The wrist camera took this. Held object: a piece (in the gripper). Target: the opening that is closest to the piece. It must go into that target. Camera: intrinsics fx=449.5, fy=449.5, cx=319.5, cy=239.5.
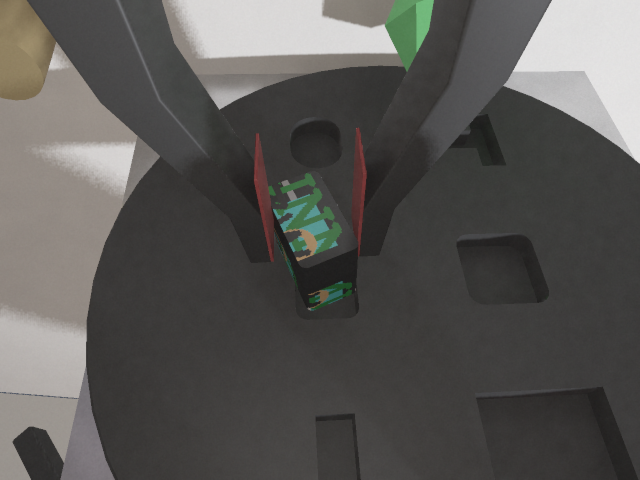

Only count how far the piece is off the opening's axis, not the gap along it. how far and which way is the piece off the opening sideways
3.6 mm left
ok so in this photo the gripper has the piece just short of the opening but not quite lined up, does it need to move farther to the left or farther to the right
farther to the right
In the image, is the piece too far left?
Yes
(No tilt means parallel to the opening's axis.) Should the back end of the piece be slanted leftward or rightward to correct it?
It should be slanted rightward.
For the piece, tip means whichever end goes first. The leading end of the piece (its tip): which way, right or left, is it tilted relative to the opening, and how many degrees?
Right, 4.3°
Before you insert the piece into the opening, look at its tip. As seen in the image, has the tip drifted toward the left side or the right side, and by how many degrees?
The right side, 4.3 degrees
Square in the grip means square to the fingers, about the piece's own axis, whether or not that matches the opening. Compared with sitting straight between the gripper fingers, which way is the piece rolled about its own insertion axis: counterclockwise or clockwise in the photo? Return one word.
counterclockwise
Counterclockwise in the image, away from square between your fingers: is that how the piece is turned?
Yes
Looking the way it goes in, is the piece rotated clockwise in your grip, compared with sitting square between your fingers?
No
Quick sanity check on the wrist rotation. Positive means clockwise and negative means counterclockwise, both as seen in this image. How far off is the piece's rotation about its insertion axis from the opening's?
-20.5°
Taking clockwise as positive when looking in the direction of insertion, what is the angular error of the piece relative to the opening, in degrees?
-20.5°
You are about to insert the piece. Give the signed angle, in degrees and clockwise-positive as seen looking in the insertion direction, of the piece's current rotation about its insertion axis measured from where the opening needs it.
-20.5°
